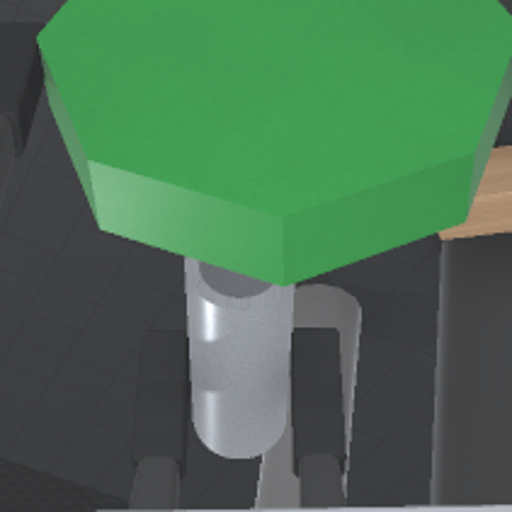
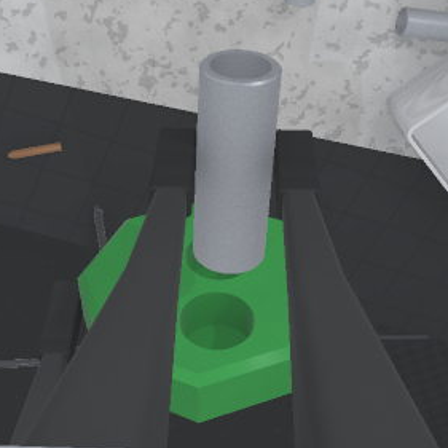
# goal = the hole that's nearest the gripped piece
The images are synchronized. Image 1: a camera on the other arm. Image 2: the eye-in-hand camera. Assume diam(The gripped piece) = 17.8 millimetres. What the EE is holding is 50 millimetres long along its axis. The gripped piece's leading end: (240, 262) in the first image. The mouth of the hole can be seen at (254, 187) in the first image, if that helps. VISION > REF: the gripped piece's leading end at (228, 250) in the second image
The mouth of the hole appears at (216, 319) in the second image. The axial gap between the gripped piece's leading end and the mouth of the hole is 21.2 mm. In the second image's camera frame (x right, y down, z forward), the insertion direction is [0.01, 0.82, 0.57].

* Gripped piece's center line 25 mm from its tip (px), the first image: (240, 345)
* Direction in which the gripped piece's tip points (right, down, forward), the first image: [0.02, -0.71, -0.70]
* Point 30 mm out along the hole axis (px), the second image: (217, 233)
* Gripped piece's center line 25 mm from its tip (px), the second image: (234, 164)
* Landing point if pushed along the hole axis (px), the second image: (228, 309)
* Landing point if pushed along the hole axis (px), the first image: (234, 169)

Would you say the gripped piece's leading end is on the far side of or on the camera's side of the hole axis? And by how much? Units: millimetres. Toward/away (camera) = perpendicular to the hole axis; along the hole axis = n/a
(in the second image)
3.6 mm to the far side

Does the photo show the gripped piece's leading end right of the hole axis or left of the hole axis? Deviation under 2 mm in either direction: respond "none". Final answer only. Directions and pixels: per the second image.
Right

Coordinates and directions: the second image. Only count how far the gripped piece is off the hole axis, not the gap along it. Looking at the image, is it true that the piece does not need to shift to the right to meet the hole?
Yes

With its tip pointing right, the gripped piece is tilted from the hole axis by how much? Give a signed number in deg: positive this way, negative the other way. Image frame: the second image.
-2

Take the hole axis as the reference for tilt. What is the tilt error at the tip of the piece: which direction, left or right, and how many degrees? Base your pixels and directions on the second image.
Left, 2°

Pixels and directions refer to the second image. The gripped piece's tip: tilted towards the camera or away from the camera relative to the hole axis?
Towards

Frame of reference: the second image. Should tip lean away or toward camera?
away

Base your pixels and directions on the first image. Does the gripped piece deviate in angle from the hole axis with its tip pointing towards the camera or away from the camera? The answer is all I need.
Towards

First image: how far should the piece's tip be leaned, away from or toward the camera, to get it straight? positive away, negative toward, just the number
+4°
